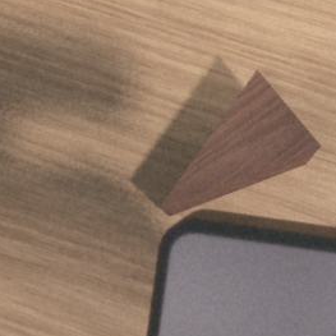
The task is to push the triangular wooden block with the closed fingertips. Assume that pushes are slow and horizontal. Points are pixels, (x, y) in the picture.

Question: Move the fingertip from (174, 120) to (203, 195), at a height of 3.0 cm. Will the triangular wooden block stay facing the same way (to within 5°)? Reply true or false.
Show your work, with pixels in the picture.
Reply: In the picture, it goes mostly down.
The center of mass is at (244, 150).
The push's line passes left of the center of mass.
Pushing down, left of the center of mass, turns it counterclockwise.
Answer: false
